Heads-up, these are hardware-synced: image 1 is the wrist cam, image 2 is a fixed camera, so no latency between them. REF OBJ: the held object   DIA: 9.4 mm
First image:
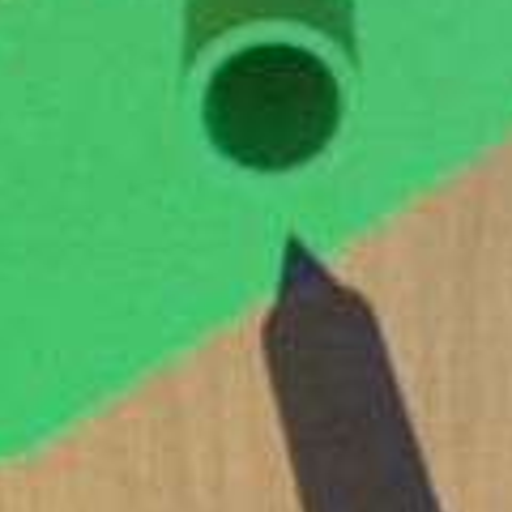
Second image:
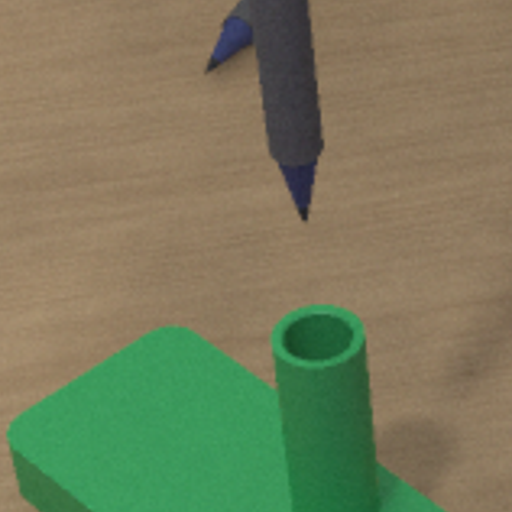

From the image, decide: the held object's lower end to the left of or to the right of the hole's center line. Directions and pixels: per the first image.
right
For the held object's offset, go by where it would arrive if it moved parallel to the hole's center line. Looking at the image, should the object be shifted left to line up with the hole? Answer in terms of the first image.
Yes
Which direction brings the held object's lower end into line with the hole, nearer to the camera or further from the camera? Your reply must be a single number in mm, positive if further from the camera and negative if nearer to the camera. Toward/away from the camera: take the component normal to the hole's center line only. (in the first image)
-0.2
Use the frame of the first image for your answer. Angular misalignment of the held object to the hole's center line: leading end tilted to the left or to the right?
left
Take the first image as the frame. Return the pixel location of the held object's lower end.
[291, 237]
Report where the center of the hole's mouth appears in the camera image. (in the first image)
[271, 108]
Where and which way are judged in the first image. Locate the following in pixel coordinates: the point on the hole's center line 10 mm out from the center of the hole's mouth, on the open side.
[272, 150]
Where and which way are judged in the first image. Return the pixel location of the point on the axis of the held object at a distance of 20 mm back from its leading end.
[323, 347]
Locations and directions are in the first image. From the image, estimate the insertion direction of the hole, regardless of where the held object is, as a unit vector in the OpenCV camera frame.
[0.11, -0.53, 0.84]
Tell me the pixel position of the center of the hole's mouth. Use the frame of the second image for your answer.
[317, 335]
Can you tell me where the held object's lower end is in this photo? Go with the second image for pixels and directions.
[304, 220]
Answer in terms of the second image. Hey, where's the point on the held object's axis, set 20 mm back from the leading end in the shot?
[294, 136]
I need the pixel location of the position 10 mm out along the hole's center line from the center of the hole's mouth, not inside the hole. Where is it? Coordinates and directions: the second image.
[313, 294]
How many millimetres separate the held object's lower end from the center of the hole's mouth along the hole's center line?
28.3 mm
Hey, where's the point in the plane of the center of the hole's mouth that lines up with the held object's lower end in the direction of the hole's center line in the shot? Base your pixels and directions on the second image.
[317, 340]
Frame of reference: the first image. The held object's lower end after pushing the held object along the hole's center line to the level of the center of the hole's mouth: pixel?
[286, 110]
